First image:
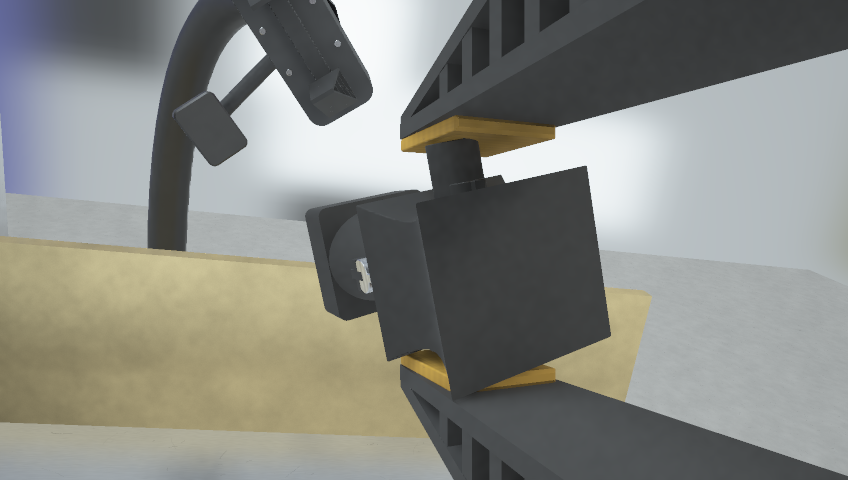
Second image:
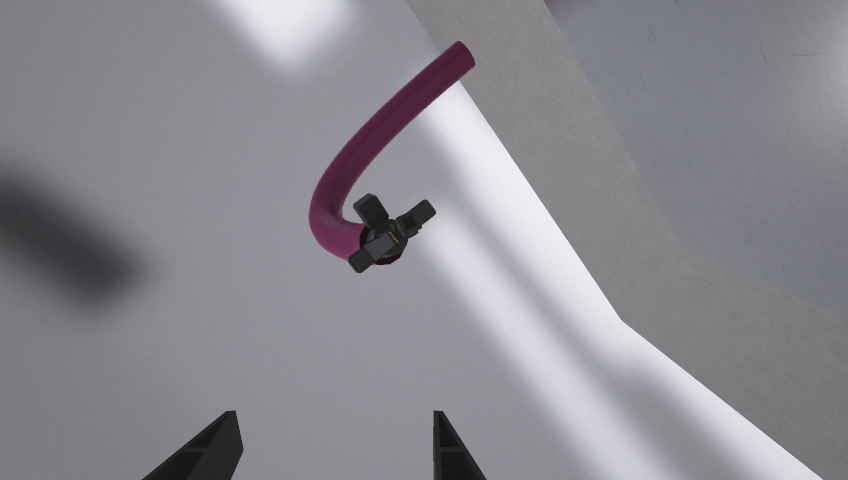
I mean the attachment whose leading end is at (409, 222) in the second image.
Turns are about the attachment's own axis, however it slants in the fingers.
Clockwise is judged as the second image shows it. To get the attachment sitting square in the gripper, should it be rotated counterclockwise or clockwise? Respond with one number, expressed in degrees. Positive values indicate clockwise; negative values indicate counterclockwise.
-13

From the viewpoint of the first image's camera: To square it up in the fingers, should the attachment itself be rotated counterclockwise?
No
